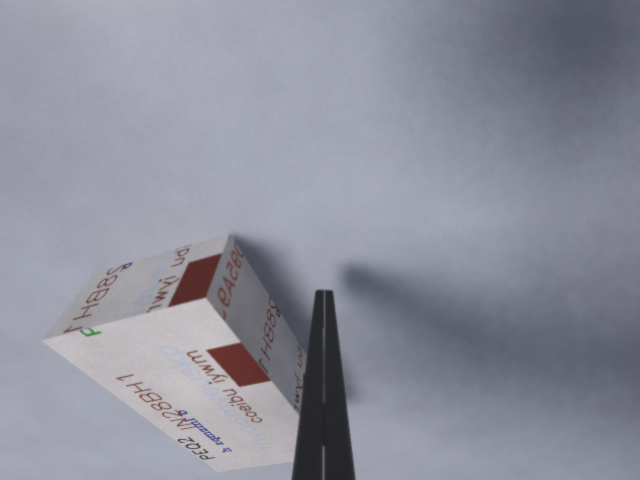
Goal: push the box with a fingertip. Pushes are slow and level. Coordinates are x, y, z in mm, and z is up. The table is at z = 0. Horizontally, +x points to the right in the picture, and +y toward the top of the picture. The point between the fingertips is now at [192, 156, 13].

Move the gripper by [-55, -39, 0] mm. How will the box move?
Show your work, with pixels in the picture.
The push goes from [324, 301] to [155, 381].
In the picture, it goes mostly left.
The center of mass is at [222, 373].
The push's line passes above the center of mass.
Pushing left, above the center of mass, turns it counterclockwise.
Answer: It slides, and turns counterclockwise by about 40° (seen from above).
